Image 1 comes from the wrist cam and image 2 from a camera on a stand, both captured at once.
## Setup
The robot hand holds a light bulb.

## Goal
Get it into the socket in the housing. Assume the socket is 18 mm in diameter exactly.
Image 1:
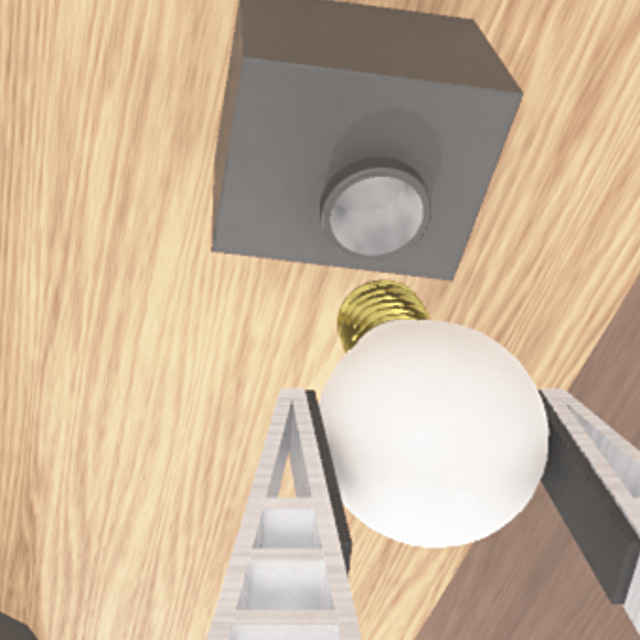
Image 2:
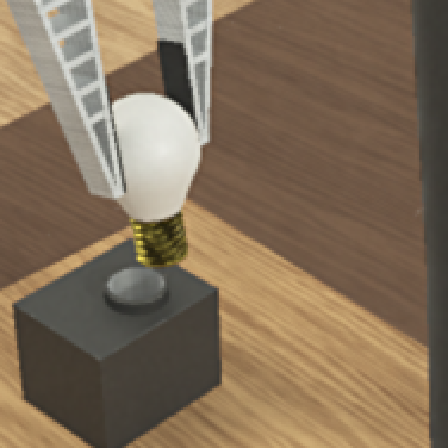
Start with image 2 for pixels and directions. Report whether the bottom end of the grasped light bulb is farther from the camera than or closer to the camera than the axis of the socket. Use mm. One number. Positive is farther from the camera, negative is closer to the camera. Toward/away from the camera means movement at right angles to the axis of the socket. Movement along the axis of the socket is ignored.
-8.3
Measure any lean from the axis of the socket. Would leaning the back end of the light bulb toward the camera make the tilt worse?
No
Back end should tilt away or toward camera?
toward
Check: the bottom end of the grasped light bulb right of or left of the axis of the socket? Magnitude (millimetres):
right, 9.2 mm
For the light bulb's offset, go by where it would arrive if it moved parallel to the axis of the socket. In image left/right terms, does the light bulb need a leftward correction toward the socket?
Yes
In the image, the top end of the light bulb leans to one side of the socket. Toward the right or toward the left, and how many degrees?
Toward the left, 6.0°
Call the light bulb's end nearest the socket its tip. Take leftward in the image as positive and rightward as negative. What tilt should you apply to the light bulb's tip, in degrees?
6.0°
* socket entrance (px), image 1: [376, 217]
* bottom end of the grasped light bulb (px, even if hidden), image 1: [379, 317]
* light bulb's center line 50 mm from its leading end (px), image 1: [450, 484]
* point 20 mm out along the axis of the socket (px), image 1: [391, 275]
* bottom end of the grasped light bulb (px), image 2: [163, 256]
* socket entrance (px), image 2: [136, 283]
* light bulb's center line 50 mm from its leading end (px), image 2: [138, 111]
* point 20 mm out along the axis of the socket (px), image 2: [133, 233]
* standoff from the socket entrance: 16.2 mm
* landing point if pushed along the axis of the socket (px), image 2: [165, 297]
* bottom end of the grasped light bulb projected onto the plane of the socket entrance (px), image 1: [368, 268]
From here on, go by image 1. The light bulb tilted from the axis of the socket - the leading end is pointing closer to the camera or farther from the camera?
farther
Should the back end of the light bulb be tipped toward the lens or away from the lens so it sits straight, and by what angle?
Away from the lens, 8.9°
